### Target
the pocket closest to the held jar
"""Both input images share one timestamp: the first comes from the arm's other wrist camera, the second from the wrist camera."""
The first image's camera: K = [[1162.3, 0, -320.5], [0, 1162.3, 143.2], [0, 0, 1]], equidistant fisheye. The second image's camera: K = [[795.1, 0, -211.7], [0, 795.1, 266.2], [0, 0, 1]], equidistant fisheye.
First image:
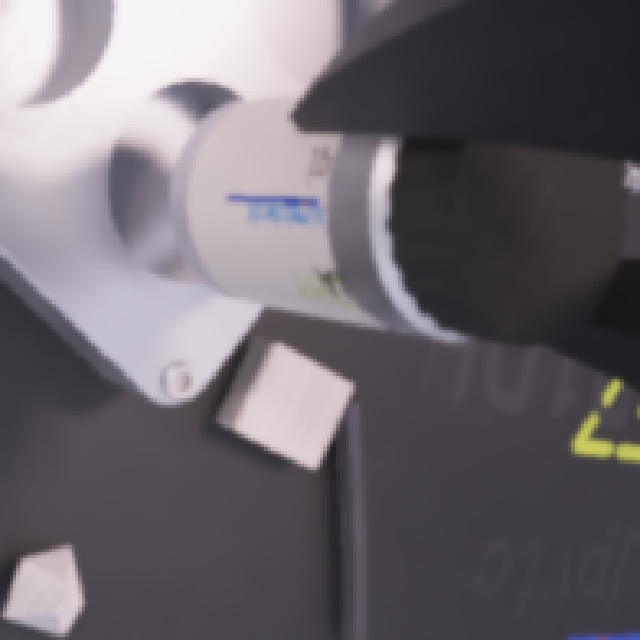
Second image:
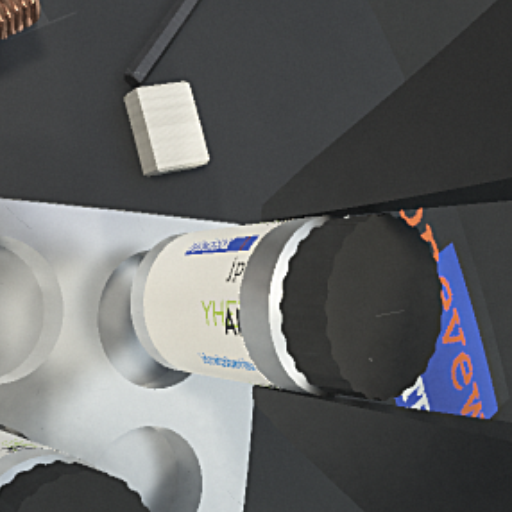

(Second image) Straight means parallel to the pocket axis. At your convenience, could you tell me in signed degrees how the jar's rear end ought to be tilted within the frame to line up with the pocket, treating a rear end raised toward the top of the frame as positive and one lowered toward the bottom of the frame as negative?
+3°
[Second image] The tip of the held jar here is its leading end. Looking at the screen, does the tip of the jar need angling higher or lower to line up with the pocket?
Lower
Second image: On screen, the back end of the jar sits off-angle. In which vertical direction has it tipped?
Down
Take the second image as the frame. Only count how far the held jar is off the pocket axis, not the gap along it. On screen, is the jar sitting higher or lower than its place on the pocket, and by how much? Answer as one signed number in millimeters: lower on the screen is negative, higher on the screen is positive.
+4 mm
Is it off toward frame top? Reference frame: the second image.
Yes
